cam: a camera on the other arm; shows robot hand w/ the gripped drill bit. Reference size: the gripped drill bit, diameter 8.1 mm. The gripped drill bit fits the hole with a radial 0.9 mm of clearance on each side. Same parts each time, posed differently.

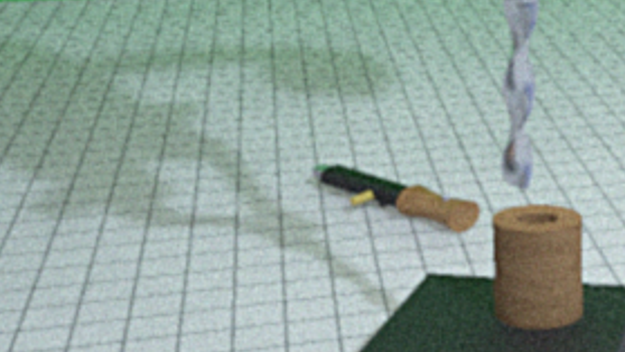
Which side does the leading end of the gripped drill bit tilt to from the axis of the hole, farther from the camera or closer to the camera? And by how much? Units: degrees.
farther, 10.0 degrees
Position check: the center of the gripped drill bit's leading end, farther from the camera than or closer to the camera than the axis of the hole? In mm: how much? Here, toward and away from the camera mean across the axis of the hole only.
farther, 0.9 mm

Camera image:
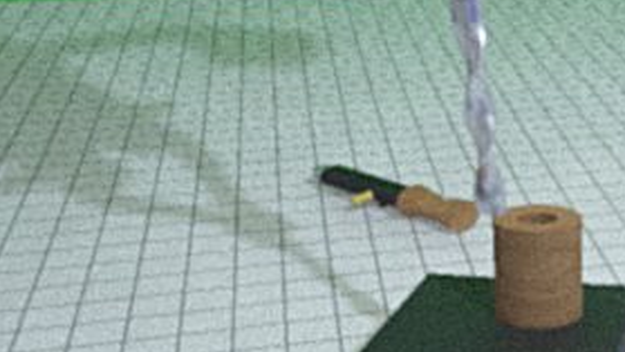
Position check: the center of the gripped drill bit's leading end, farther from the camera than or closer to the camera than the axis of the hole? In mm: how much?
farther, 2.1 mm

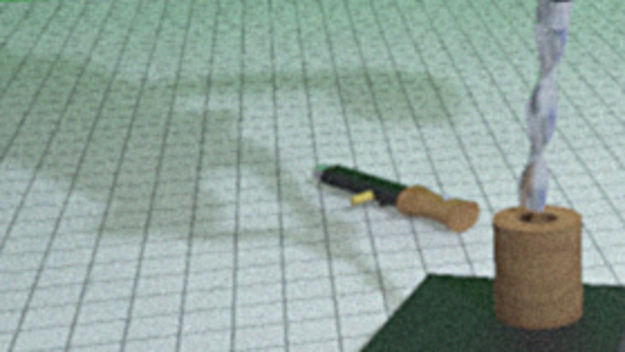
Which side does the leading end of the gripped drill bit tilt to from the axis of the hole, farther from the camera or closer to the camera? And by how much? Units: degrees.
farther, 8.6 degrees
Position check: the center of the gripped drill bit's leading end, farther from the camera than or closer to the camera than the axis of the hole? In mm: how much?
farther, 0.9 mm

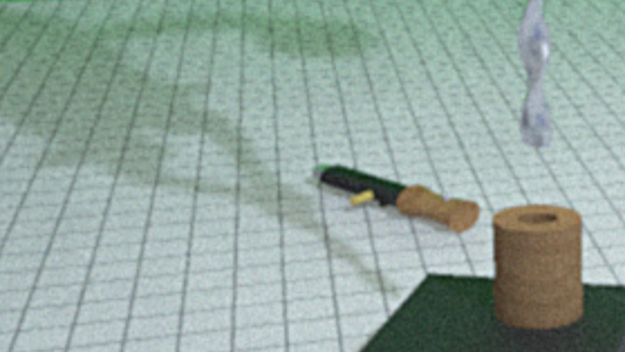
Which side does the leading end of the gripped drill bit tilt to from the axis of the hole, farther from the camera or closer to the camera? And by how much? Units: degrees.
0.0 degrees
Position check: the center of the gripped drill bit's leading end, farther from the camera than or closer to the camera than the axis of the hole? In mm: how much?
0.0 mm

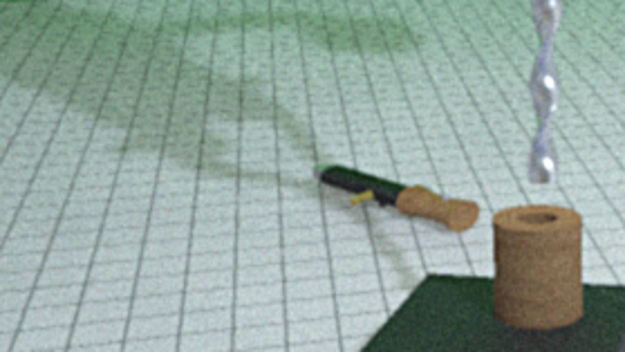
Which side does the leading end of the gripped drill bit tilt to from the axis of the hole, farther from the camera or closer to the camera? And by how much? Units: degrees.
closer, 19.7 degrees
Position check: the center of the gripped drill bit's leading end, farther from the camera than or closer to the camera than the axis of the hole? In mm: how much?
farther, 10.2 mm

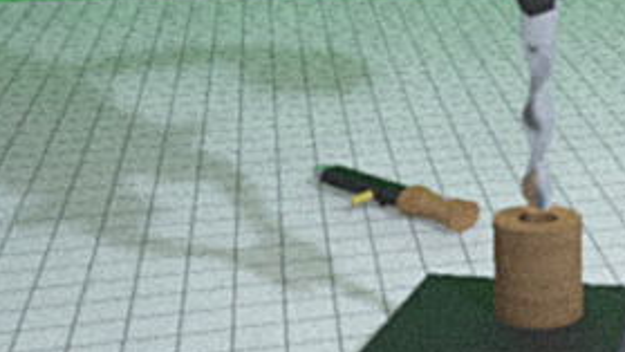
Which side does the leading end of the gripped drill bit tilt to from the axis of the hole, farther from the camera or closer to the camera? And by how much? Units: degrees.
farther, 23.5 degrees
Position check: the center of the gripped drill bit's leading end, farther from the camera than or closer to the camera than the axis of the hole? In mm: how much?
closer, 4.0 mm

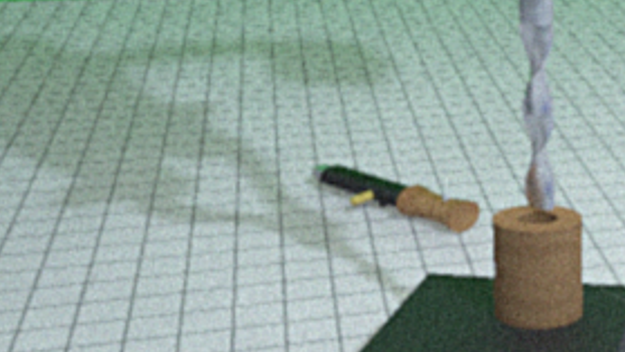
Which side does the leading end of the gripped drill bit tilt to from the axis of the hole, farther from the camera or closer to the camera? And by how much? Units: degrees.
farther, 6.2 degrees
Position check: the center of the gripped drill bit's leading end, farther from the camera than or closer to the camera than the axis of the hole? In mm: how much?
farther, 5.1 mm

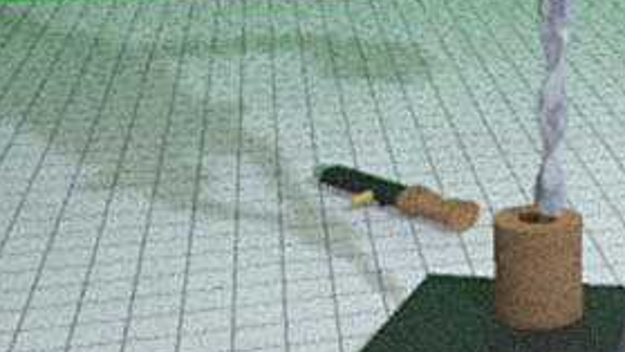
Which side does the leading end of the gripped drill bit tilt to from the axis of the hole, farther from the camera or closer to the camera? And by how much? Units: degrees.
farther, 0.5 degrees
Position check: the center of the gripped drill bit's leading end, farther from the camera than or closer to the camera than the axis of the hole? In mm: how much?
closer, 5.6 mm
